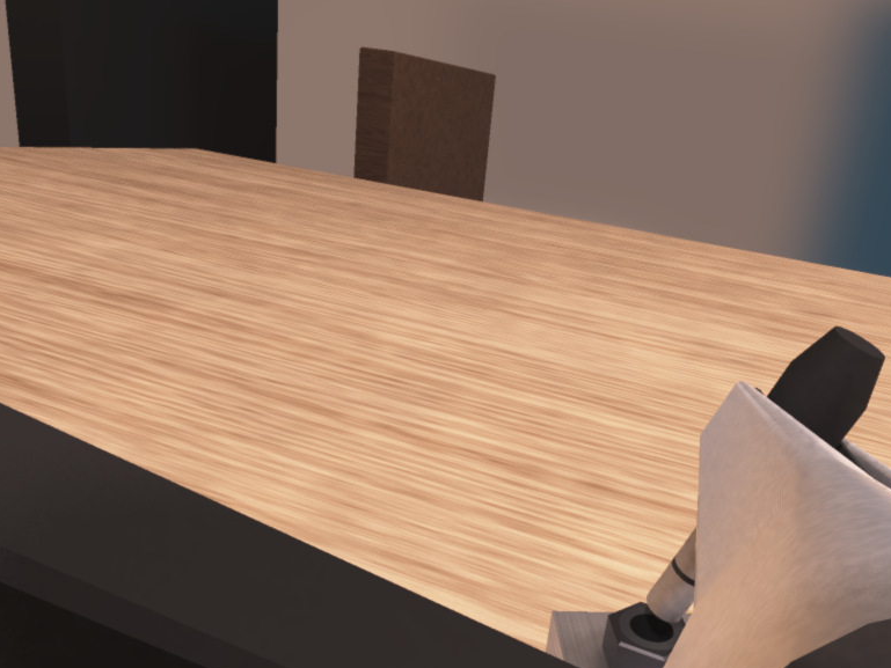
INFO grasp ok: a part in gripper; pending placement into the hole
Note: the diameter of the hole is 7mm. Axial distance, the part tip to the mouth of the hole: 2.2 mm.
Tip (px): (660, 610)
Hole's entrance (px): (651, 628)
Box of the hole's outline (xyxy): [629, 614, 673, 642]
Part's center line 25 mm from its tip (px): (746, 495)
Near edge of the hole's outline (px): (648, 641)
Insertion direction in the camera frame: [-0.14, 0.93, 0.34]
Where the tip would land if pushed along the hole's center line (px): (658, 622)
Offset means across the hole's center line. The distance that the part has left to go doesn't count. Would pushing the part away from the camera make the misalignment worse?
Yes
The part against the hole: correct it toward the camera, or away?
toward the camera
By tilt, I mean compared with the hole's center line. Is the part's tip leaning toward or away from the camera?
It's leaning away from the camera.
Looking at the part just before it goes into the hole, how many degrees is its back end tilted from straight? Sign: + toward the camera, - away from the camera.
+3°
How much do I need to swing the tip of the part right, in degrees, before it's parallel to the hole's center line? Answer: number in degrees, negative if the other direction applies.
19
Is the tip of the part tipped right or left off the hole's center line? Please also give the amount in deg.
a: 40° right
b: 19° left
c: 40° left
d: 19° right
b
